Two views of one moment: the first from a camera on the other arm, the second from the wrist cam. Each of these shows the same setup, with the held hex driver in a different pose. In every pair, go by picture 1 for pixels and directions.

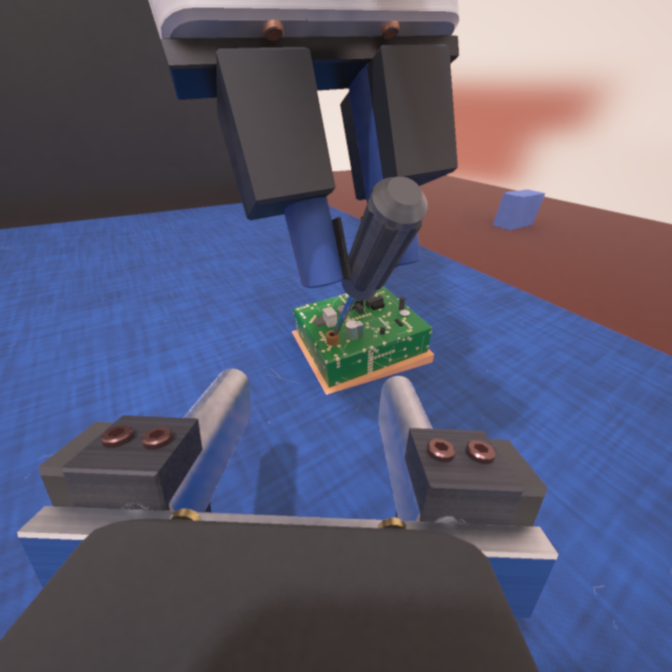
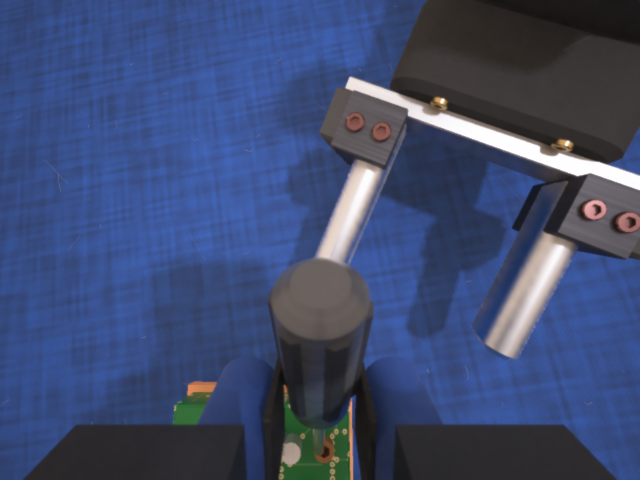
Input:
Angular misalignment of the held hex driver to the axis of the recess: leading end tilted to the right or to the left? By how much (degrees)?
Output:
Left, 11°
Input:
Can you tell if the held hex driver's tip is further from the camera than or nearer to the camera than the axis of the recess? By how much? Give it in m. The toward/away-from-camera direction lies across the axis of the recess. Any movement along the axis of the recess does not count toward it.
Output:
0.000 m
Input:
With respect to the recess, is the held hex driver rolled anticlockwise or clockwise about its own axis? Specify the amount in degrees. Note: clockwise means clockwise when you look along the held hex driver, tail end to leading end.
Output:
Anticlockwise, 13°
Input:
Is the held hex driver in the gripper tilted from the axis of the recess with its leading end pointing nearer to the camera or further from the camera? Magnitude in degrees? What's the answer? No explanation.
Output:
Further, 31°
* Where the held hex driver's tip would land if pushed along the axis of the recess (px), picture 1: (336, 334)

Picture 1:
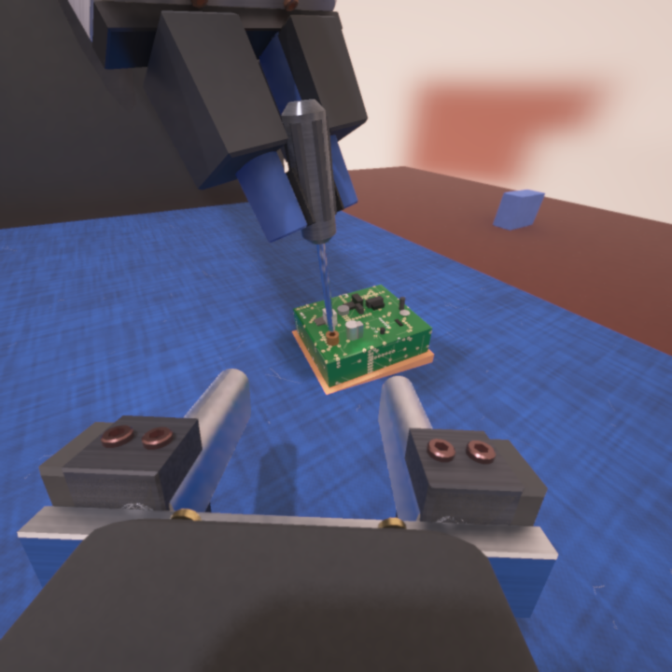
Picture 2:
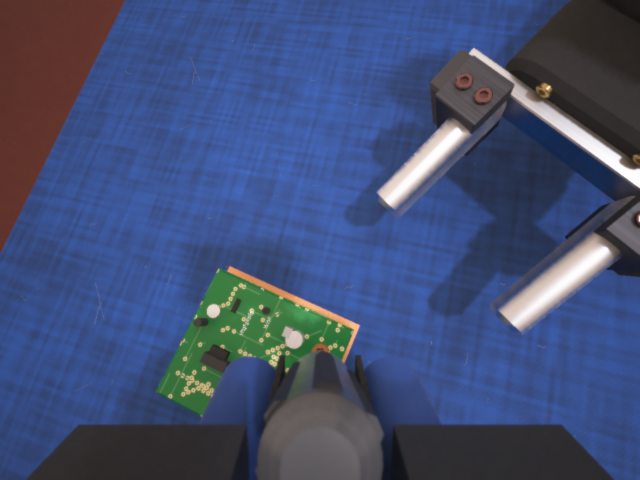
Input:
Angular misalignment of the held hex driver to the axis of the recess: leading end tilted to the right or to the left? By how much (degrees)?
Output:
Right, 3°
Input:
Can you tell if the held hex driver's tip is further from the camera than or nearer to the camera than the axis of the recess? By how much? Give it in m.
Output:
0.000 m
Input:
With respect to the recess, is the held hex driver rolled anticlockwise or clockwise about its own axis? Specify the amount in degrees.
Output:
Anticlockwise, 8°
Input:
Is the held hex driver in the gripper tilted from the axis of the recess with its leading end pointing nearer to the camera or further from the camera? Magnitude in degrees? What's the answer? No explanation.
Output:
Further, 1°
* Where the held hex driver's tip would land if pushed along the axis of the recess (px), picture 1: (332, 334)

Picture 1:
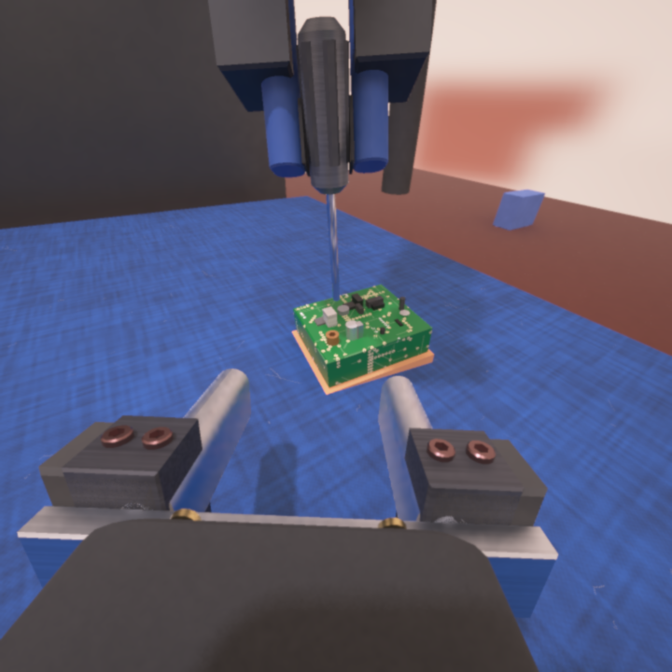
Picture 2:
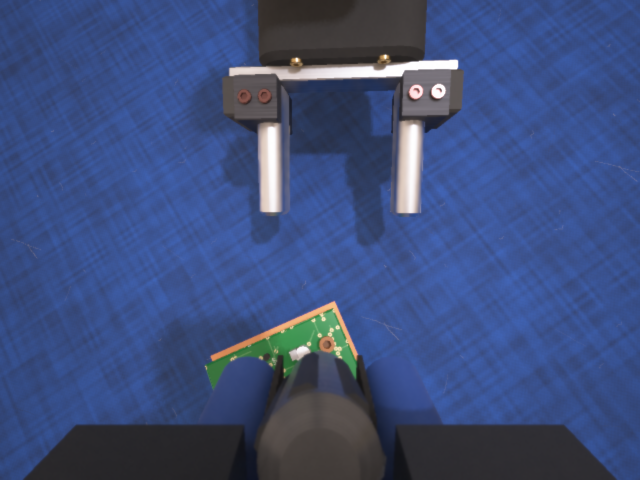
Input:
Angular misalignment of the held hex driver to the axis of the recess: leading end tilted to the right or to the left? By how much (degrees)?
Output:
0°
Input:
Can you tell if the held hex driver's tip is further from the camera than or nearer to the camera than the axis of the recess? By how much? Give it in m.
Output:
Further, 0.001 m
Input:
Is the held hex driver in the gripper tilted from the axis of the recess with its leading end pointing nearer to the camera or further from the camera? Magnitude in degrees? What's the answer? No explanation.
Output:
0°
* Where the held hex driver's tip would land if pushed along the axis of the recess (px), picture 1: (338, 332)
